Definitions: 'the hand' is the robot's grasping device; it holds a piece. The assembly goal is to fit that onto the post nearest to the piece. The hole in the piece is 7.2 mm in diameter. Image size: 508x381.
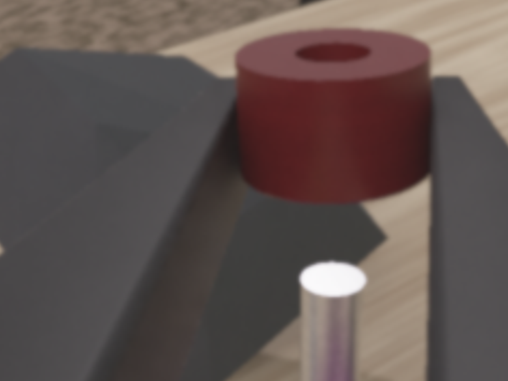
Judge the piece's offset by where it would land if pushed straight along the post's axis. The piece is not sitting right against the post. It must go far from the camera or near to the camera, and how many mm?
Far from the camera, by 1.4 mm.
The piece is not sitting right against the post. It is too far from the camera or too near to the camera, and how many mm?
Too near to the camera, by 1.4 mm.
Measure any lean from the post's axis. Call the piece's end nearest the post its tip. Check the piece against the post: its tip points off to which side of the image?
Right
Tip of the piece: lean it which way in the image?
Left
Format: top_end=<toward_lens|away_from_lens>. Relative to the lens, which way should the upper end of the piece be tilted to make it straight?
top_end=toward_lens
